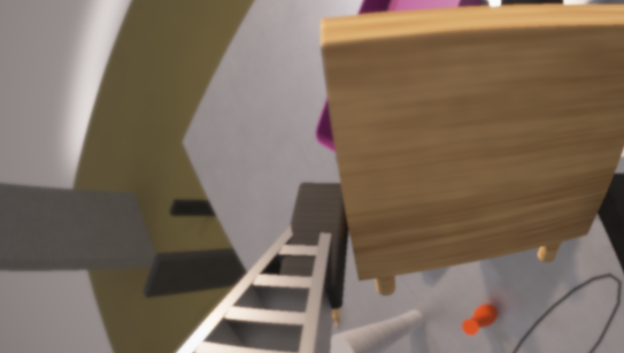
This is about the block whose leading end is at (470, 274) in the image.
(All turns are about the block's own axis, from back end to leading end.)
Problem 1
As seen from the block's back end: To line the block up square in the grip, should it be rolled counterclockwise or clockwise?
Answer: clockwise
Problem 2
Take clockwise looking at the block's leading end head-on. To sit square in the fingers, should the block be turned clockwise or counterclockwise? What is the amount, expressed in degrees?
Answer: counterclockwise, 9.0°
